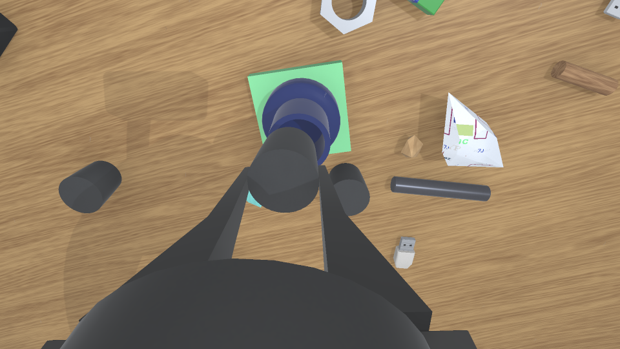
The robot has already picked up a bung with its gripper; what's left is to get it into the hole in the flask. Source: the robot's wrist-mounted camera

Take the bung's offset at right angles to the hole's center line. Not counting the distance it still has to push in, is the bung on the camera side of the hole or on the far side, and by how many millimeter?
On the camera side, 3.3 mm.

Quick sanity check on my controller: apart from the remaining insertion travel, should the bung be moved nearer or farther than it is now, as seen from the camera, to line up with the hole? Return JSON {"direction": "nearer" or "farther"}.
{"direction": "farther"}

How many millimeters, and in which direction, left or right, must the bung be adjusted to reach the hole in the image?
4.4 mm, right

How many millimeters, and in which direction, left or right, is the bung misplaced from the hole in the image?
4.4 mm, left

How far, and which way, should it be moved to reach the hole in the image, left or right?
4.4 mm right
